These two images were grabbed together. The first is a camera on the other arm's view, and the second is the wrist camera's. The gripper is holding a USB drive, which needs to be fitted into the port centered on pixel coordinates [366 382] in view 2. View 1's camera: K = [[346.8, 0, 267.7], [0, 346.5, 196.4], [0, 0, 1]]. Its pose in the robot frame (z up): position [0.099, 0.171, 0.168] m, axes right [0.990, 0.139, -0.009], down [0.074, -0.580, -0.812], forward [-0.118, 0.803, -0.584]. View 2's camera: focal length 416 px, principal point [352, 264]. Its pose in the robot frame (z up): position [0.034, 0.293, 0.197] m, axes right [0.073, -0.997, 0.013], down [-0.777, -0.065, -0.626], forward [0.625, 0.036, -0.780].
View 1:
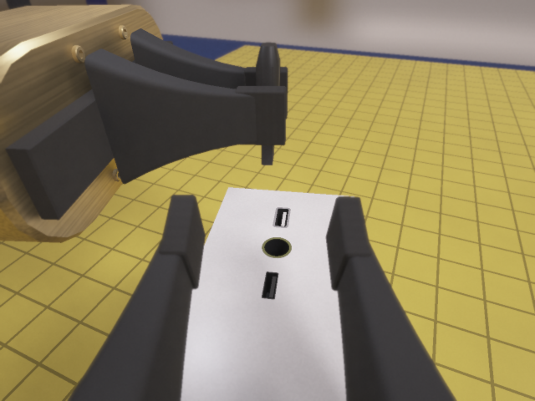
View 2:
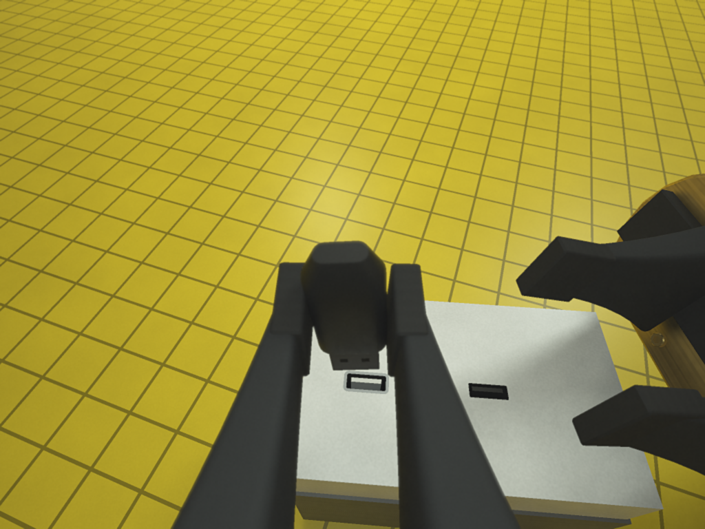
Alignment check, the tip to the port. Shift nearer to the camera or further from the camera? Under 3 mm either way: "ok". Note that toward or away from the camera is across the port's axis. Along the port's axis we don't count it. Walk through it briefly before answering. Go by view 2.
View 2: tip at [356, 362], port at [366, 382]
View 1: tip at [268, 159], port at [281, 217]
Let g be the gap along the axis, d the offset away from view 2's camera, and s the offset to the right in view 2
s ≈ -3.3 mm
In view 2 it looks 4.6 mm out along the axis: 0.39 g + 0.92 d + 0.03 s = 4.6
In view 1 it looks 23.7 mm out along the axis: 0.78 g - 0.07 d - 0.63 s = 23.7
Solving: g = 27.1 mm, d = -6.4 mm
=> further
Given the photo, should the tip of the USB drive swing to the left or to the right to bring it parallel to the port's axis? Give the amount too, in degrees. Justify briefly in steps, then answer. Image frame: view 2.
Tip at [356, 362]
30 mm back along its center line: [346, 295]
If it were straight, that would be at [359, 296]
The difference has a component of 12.6 px to the left
At about 4.94 px/mm, that's 12.6 / 4.94 = 2.6 mm
Its rear end leans asin(2.6 / 30) = 5° that way, so its tip points to the right
=> left, 5 deg
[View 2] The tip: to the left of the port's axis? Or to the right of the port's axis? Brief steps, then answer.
Tip at [356, 362], port at [366, 382]
Gap along the axis ≈ 27.3 mm
Pushed straight in, it lands at [354, 401]
Its miss has a component of 10.4 px to the left
Scale that way ≈ 3.19 px/mm
Offset = 10.4 / 3.19 = 3.3 mm
=> left
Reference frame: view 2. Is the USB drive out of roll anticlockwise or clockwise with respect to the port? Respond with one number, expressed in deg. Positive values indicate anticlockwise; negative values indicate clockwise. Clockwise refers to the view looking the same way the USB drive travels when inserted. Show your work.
Across its tip, its midline runs from [333, 362] to [379, 361]
Matched to the port, that would run from [333, 361] to [379, 363]
So it's rolled about 4° anticlockwise
=> 4
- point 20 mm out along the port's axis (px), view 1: [282, 179]
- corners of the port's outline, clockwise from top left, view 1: [277, 208], [288, 209], [286, 226], [274, 225]
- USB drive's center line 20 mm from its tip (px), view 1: [268, 111]
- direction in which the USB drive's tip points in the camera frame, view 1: [0.00, 0.86, 0.51]
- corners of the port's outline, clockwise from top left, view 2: [347, 373], [386, 376], [385, 391], [345, 388]
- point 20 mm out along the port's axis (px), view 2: [369, 353]
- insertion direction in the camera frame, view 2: [-0.01, 0.63, 0.78]
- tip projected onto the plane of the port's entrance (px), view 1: [268, 211]
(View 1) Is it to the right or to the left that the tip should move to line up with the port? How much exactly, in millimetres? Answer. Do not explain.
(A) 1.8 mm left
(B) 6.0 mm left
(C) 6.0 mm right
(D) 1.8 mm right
C
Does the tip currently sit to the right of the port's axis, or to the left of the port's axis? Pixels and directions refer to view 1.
left
